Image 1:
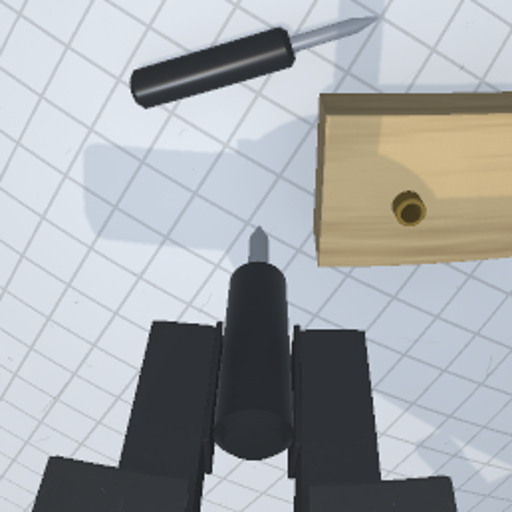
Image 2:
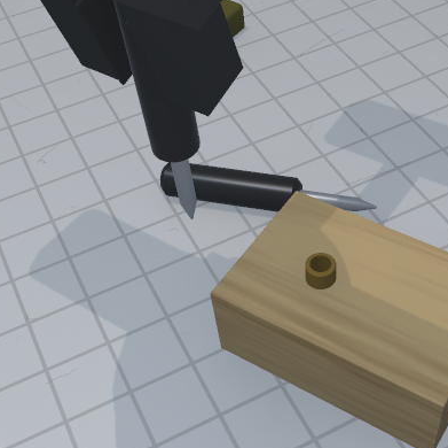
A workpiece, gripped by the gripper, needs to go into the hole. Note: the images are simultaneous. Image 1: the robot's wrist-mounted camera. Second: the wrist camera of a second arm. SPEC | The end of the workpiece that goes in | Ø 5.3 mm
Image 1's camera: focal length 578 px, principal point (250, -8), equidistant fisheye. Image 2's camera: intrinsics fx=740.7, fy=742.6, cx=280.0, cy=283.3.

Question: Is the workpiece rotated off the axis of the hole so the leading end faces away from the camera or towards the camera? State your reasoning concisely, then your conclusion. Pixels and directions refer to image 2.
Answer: Leading end at (192, 218)
30 mm back along its center line: (176, 148)
If it were straight, that would be at (176, 146)
The difference has a component of 2.7 px towards the camera
At about 2.32 px/mm, that's 2.7 / 2.32 = 1.2 mm
Its back end leans asin(1.2 / 30) = 2° that way, so its leading end points away from the camera
=> away
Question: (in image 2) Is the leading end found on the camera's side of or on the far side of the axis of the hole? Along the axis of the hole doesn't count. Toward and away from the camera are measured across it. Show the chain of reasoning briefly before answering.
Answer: Image 2: leading end at (192, 218), hole at (320, 263)
Image 1: leading end at (259, 226), hole at (411, 213)
Let g be the gap along the axis, d the offset away from image 2's camera, and s the offset to the right in image 2
s ≈ -37.7 mm
In image 2 it looks 14.9 mm out along the axis: 0.64 g + 0.76 d + 0.1 s = 14.9
In image 1 it looks -16.4 mm out along the axis: 0.47 g - 0.87 d - 0.13 s = -16.4
Solving: g = 0.1 mm, d = 24.5 mm
=> far side
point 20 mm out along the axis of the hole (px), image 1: (427, 243)
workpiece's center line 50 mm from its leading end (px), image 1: (256, 329)
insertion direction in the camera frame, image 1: [0.05, -0.05, 1.00]
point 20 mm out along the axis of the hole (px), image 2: (319, 217)
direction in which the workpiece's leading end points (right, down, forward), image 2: [0.05, 0.59, 0.81]
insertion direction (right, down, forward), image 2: [0.05, 0.62, 0.78]
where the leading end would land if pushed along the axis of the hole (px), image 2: (192, 218)
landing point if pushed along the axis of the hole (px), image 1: (259, 226)
